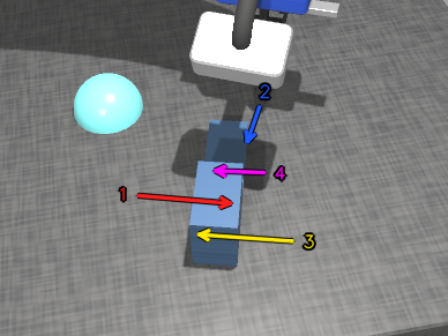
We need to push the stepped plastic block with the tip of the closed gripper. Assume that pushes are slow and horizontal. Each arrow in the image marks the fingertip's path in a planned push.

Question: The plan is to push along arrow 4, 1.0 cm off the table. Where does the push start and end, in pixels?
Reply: From [264, 172] to [215, 170]

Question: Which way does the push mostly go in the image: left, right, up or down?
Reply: left

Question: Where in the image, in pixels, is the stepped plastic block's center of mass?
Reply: [219, 199]

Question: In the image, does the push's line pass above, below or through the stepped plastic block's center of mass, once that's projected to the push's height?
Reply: Above it

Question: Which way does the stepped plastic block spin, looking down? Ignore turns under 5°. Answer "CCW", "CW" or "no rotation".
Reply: CCW
